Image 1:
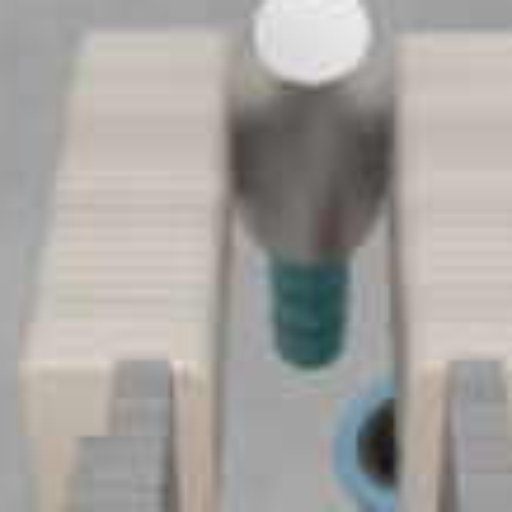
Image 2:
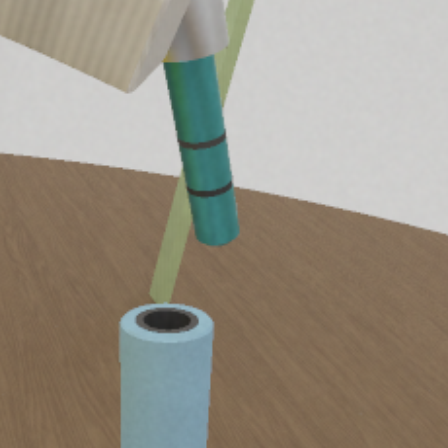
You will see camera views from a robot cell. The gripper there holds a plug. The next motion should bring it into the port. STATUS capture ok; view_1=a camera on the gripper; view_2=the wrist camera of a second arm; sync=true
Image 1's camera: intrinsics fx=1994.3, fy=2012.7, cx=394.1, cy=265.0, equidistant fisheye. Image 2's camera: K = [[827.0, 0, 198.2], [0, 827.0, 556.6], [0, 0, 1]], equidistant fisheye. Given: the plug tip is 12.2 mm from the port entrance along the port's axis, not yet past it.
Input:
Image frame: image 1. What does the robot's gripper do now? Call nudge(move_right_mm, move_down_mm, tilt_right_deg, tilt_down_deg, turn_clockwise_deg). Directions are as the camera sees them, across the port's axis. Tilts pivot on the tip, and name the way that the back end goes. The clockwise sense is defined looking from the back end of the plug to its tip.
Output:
nudge(5.0, 5.4, -19, -4, 0)
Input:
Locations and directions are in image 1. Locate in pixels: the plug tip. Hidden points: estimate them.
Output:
(309, 337)
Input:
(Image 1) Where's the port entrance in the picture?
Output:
(406, 441)
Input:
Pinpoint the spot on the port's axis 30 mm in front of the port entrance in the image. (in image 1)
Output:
(295, 304)
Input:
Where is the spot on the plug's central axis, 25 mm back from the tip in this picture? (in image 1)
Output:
(309, 223)
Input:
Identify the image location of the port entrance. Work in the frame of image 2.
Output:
(167, 320)
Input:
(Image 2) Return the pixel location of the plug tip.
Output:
(218, 237)
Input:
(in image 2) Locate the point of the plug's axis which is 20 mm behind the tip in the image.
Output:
(198, 115)
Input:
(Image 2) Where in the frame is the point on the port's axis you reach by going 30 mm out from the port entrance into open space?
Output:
(173, 118)
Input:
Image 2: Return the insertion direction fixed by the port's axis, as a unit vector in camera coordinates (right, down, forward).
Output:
[-0.04, 0.76, 0.65]
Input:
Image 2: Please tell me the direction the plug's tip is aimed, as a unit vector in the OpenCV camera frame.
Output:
[0.14, 0.55, 0.82]
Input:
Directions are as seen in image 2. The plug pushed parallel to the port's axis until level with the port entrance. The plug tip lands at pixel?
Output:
(213, 314)
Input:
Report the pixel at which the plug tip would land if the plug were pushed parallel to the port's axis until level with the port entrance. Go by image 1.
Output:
(352, 390)
